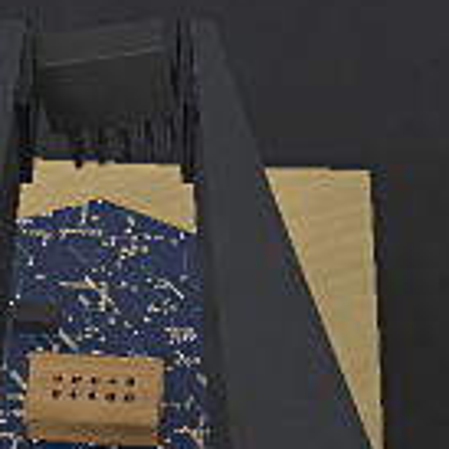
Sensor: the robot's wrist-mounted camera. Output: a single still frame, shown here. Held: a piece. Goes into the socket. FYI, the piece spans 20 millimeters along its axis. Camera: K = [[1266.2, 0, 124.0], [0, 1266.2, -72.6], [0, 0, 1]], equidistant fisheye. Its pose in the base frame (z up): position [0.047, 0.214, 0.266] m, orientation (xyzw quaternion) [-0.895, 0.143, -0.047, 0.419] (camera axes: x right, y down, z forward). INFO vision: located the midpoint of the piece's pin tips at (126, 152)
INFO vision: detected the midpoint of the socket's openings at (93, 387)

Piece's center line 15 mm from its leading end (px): (106, 71)
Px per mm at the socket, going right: 5.2
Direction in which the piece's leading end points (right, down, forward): [0.19, 0.86, 0.47]
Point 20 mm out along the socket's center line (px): (87, 334)
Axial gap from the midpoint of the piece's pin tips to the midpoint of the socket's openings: 72 mm
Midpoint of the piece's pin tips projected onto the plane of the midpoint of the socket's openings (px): (139, 388)

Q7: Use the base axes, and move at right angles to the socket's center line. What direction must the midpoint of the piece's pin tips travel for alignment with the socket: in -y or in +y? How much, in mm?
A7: 3 mm +y

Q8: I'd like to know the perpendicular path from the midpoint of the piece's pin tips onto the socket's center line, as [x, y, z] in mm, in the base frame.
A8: [-8.3, 2.8, 0.0]

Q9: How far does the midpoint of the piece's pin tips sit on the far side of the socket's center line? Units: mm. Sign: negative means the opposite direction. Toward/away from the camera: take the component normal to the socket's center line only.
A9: -1

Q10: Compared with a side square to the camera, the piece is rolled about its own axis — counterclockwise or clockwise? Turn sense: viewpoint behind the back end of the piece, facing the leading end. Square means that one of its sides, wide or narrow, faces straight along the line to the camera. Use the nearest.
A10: Clockwise

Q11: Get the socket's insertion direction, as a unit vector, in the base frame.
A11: [0.00, 0.00, -1.00]

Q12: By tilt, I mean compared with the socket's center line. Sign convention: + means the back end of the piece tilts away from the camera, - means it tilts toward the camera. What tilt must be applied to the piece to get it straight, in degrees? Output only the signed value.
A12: -12.2

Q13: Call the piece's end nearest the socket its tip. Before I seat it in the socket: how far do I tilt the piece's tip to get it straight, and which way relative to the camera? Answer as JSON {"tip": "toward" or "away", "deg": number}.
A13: {"tip": "away", "deg": 12.2}

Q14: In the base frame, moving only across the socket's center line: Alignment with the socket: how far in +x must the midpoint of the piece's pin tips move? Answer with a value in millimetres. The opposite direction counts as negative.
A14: -8

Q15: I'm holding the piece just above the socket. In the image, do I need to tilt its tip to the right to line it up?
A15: No

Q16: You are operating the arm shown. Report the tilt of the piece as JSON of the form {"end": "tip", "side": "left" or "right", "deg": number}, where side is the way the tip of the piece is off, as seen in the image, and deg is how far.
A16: {"end": "tip", "side": "right", "deg": 7.7}

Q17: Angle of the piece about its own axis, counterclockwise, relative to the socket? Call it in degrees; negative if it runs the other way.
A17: +4.7

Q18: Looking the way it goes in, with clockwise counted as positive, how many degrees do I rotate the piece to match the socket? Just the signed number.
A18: +4.7
